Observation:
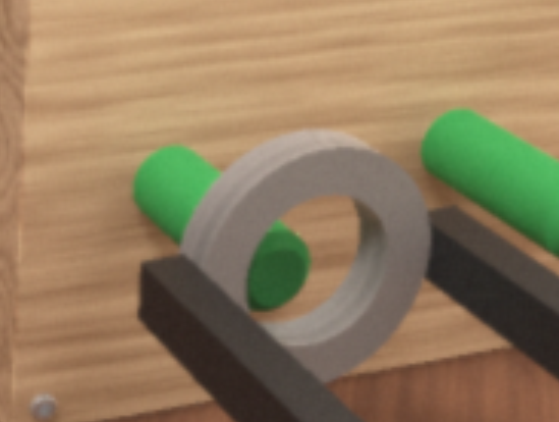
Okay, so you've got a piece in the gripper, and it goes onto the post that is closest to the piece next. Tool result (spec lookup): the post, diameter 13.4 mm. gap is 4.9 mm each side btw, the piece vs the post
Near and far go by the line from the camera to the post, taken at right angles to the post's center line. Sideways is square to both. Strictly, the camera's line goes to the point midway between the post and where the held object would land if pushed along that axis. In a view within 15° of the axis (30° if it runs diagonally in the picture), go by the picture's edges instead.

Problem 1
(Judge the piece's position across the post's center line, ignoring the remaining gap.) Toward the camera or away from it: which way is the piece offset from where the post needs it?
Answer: Toward

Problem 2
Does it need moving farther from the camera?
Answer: Yes.

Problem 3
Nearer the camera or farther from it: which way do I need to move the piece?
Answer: Farther from it.

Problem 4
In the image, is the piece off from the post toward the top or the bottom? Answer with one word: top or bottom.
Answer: top

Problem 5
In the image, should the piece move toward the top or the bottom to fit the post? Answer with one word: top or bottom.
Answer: bottom

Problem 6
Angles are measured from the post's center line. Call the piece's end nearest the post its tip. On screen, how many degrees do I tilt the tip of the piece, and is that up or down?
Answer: 2°, up
